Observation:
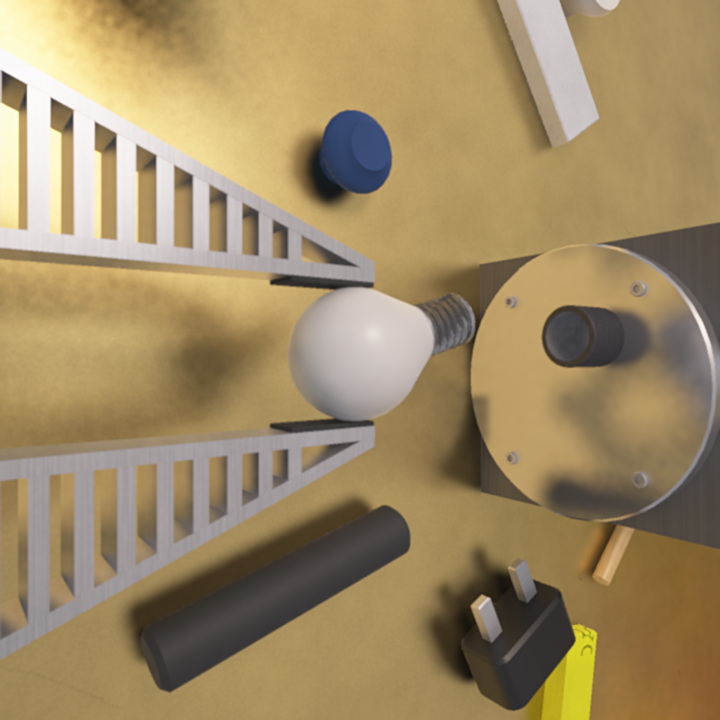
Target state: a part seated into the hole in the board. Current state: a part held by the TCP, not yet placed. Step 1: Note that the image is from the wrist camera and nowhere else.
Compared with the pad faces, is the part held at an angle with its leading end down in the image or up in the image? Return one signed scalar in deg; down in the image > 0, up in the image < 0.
-17
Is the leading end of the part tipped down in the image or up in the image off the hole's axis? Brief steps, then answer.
Leading end at [457, 318]
30 mm back along its center line: [361, 351]
If it were straight, that would be at [364, 313]
The difference has a component of 38.0 px down in the image
At about 4.32 px/mm, that's 38.0 / 4.32 = 8.8 mm
Its rear end leans asin(8.8 / 30) = 17° that way, so its leading end points up in the image
Answer: up
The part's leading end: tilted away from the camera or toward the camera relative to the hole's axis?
toward
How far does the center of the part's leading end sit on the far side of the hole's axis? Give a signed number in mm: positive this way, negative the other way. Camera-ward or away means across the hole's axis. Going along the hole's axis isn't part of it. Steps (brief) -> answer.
Leading end at [457, 318], hole at [566, 336]
Gap along the axis ≈ 39.8 mm
Pushed straight in, it lands at [553, 323]
Its miss has a component of 14.0 px away from the camera
Scale that way ≈ 2.89 px/mm
Offset = 14.0 / 2.89 = 4.8 mm
Answer: 4.8
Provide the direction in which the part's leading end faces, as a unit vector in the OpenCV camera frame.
[0.83, -0.29, 0.48]
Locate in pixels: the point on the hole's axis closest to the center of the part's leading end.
[470, 333]
